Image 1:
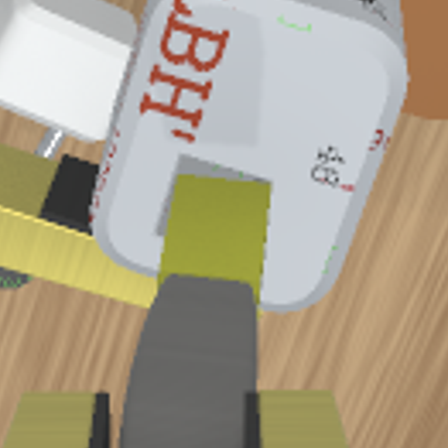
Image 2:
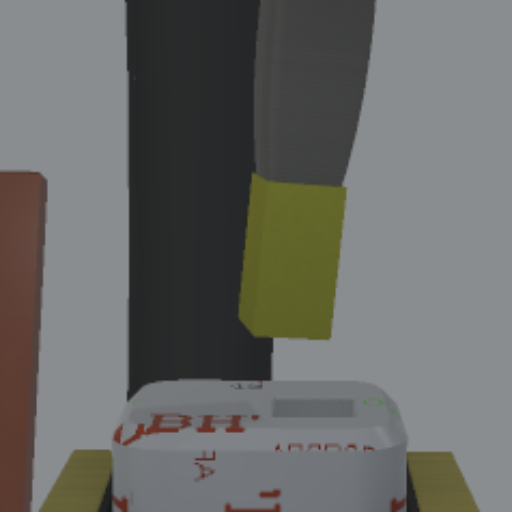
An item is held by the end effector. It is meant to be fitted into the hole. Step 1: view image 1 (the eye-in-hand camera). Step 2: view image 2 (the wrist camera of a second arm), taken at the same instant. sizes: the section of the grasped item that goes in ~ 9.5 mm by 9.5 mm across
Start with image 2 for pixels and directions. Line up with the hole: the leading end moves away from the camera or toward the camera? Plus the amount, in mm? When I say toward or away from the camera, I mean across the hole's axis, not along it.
Toward, 0.2 mm
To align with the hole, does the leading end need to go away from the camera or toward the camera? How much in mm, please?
Toward, 0.2 mm
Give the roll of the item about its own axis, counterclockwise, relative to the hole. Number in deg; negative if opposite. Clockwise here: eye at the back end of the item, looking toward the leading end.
+13
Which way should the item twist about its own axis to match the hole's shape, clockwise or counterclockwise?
Clockwise
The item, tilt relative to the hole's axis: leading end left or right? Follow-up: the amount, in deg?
Left, 6°
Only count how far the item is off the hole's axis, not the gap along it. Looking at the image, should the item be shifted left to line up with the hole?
No
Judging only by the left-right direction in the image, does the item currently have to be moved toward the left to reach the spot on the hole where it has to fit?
No
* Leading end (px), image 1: [221, 217]
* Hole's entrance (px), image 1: [212, 209]
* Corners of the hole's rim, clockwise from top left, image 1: [181, 155], [270, 182], [242, 261], [154, 235]
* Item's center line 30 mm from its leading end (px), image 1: [194, 390]
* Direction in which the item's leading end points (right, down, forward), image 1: [0.10, -0.45, 0.89]
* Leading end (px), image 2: [283, 329]
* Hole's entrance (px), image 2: [314, 406]
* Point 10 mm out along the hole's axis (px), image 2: [314, 326]
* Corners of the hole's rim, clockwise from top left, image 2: [275, 396], [352, 396], [356, 416], [274, 416]
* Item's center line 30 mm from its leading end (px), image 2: [308, 84]
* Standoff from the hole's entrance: 9.5 mm
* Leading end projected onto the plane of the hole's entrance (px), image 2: [283, 405]
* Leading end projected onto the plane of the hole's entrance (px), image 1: [224, 178]
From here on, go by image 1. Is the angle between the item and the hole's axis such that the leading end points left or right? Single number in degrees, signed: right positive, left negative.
+2
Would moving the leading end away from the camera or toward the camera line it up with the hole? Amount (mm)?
Away, 3.8 mm
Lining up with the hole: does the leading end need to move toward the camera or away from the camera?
Away
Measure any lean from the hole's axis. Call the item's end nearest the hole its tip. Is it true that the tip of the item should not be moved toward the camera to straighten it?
Yes
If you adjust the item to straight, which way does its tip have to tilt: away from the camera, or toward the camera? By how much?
Away from the camera, 6 degrees
